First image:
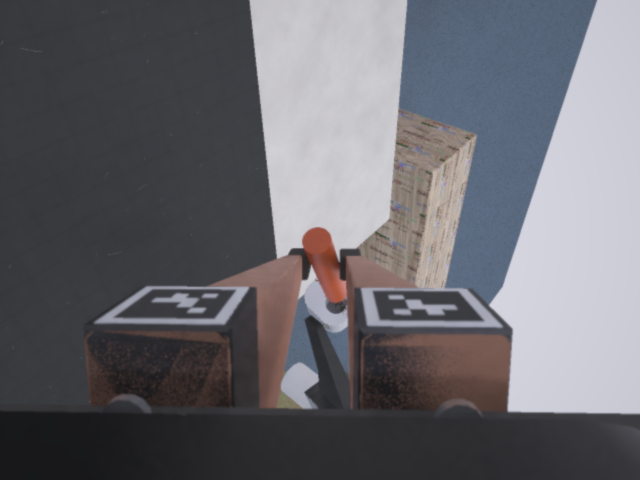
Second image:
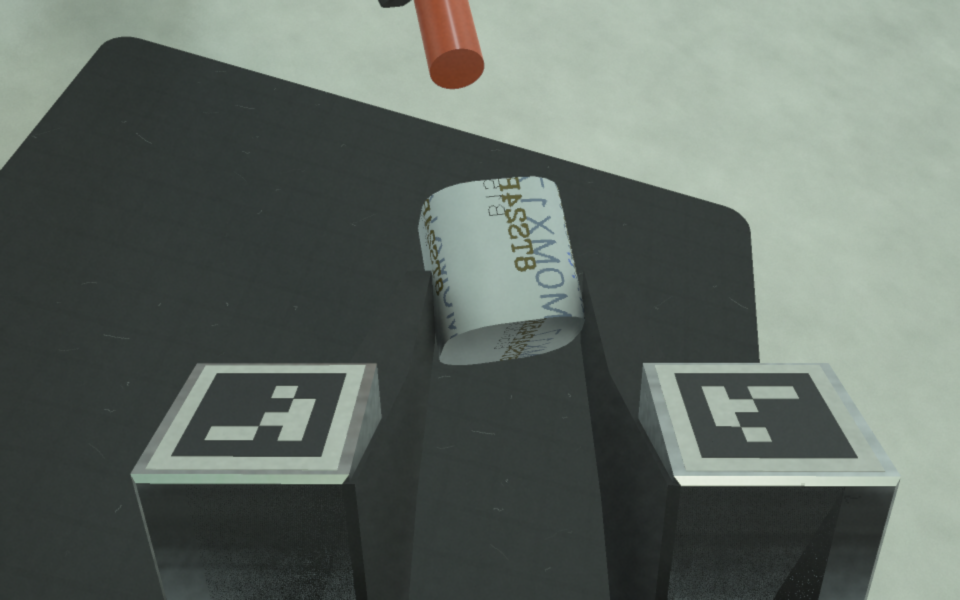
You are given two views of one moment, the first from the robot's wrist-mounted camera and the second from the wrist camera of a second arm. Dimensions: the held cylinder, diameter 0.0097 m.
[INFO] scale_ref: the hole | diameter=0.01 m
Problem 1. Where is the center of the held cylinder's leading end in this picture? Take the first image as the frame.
[335, 291]
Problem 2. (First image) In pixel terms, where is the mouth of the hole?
[336, 303]
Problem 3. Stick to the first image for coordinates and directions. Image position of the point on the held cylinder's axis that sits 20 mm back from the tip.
[328, 272]
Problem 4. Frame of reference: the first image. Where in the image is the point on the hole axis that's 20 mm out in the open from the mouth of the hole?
[335, 293]
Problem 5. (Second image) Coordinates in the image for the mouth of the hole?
[482, 203]
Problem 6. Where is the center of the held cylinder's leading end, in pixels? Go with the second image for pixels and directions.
[457, 69]
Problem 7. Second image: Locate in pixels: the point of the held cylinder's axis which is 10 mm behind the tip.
[447, 28]
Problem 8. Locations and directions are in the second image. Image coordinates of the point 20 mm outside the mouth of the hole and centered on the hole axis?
[462, 97]
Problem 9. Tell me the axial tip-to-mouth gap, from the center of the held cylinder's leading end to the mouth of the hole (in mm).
25.6
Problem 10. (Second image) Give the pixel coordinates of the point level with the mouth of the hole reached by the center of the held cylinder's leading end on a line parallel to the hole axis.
[482, 203]
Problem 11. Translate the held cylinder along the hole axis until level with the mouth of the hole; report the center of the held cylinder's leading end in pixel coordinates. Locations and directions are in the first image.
[336, 303]
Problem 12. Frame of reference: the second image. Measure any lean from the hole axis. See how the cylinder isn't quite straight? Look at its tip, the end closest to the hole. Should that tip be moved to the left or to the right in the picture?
Left
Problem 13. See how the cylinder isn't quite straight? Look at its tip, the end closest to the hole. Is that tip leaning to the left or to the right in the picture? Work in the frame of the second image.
Right
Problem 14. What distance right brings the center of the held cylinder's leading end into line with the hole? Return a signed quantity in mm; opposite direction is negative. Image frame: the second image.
0.0
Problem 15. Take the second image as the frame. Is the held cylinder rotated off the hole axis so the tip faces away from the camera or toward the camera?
toward
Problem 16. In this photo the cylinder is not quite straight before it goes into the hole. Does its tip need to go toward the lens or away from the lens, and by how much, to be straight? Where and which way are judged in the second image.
Away from the lens, 10°
